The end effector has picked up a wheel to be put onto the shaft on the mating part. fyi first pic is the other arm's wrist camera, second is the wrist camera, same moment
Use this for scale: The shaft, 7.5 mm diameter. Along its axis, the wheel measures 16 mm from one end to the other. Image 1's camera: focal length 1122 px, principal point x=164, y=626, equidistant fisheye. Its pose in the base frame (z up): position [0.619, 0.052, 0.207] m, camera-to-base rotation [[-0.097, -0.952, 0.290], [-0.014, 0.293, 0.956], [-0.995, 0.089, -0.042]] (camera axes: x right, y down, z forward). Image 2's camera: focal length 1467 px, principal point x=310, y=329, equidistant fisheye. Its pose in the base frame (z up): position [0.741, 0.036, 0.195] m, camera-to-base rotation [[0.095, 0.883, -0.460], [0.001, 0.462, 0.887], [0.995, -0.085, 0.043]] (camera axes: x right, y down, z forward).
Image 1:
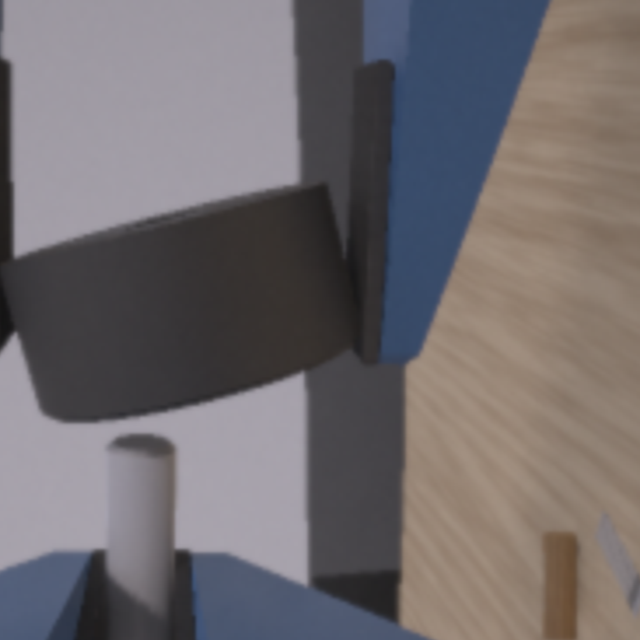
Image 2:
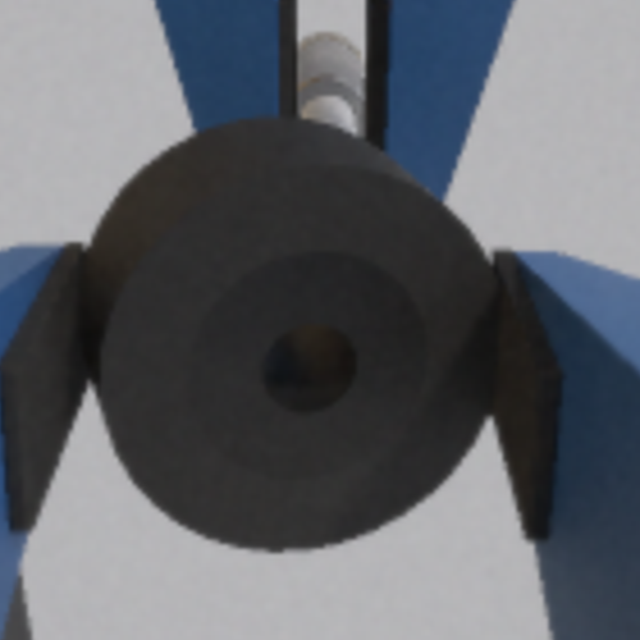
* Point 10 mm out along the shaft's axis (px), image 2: x=331, y=293
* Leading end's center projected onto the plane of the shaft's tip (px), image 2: x=265, y=273
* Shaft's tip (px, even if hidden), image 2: x=330, y=260

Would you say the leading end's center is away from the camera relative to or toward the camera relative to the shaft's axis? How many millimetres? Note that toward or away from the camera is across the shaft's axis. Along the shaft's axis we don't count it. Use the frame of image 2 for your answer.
Away, 1.6 mm

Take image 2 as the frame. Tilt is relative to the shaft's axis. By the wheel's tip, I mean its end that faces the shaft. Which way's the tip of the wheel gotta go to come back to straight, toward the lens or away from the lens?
Away

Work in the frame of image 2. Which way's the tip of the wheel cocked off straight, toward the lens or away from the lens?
Toward
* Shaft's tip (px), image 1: x=141, y=441

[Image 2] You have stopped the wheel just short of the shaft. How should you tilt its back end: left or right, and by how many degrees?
Left, 15.5°
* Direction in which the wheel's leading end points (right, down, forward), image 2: [-0.26, -0.37, 0.89]
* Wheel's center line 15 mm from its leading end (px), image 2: x=305, y=362
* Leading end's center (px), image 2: x=263, y=297
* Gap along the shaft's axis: 7.3 mm
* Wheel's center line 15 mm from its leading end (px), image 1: x=164, y=232
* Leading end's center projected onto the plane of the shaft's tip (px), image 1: x=199, y=438
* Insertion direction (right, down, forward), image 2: [0.01, -0.34, 0.94]
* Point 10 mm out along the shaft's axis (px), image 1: x=141, y=348
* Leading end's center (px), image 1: x=201, y=371

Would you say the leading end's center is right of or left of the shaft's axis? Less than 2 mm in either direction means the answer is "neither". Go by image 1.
Right
